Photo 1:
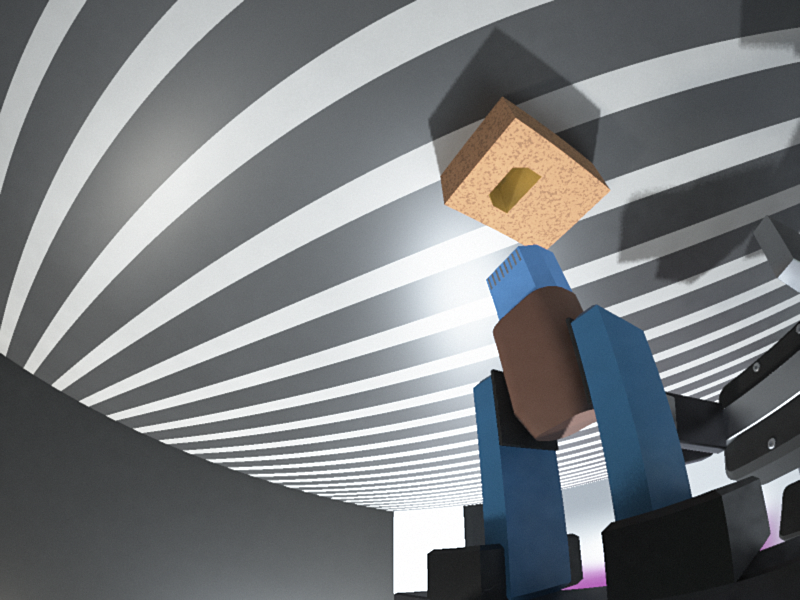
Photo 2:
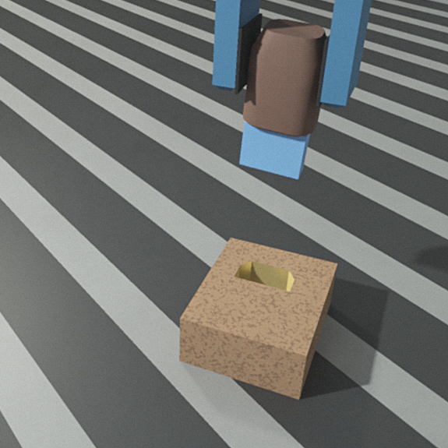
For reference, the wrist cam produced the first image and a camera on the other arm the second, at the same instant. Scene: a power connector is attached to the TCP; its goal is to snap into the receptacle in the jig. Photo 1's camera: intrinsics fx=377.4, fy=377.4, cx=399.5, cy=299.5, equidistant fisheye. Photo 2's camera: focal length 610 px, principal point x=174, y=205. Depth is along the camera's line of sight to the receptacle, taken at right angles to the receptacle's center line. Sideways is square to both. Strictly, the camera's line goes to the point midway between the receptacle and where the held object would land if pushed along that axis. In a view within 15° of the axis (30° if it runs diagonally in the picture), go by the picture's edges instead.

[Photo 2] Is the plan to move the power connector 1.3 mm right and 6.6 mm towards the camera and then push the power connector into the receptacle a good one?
Not yet. Swing the power connector's back end 2.6 deg left and 5.3 deg away from the camera, pivoting on its leading end. Then make that move, and guide it straight in.
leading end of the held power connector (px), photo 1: x=515, y=268
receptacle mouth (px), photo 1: x=512, y=188
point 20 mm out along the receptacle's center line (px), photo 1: x=528, y=232
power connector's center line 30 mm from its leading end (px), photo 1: x=558, y=383
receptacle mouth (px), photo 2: x=265, y=274
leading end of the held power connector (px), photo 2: x=273, y=163
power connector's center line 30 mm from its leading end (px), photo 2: x=289, y=63
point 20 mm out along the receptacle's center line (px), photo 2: x=272, y=218
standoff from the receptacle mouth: 33.7 mm
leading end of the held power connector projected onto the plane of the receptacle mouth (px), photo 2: x=262, y=261
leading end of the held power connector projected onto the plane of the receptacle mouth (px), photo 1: x=491, y=185
